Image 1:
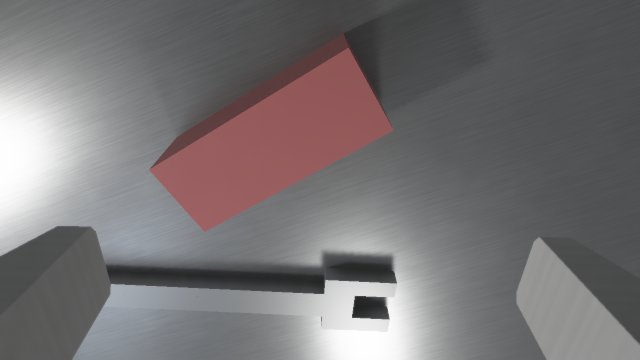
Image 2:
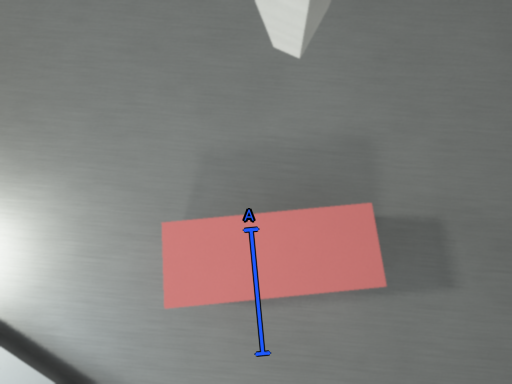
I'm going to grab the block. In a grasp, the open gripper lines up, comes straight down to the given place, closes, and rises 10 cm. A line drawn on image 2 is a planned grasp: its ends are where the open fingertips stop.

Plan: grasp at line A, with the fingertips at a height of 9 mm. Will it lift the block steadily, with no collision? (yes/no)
no
